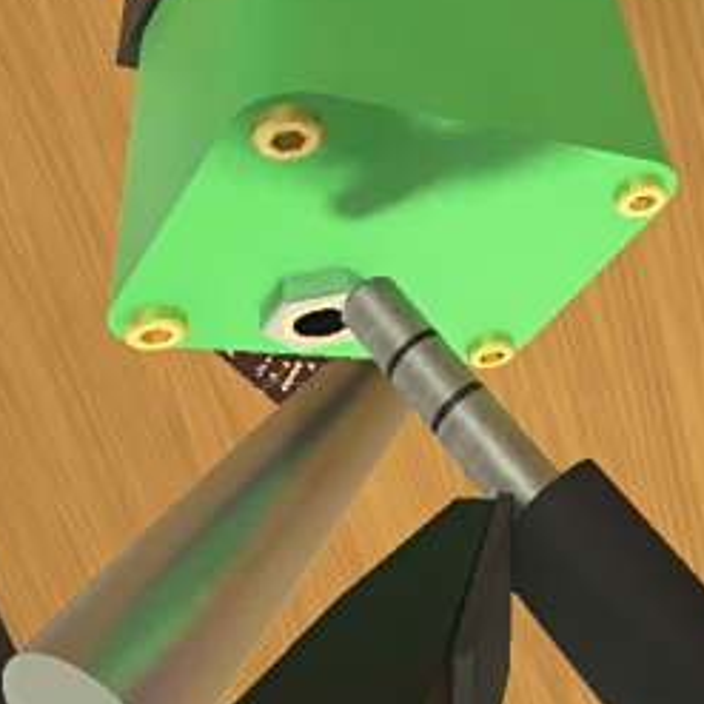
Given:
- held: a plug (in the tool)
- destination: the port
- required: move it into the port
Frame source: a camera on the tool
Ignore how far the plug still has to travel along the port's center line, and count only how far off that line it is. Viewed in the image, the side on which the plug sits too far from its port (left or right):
Right

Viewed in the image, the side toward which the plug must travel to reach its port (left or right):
Left

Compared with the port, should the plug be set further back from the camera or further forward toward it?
Further back

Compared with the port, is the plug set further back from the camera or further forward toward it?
Further forward

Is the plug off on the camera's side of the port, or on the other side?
the camera's side

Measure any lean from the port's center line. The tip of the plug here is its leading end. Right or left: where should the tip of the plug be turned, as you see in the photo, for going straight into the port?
right

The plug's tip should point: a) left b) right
b

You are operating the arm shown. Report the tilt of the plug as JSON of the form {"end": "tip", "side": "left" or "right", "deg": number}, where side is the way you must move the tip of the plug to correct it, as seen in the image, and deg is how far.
{"end": "tip", "side": "right", "deg": 30}
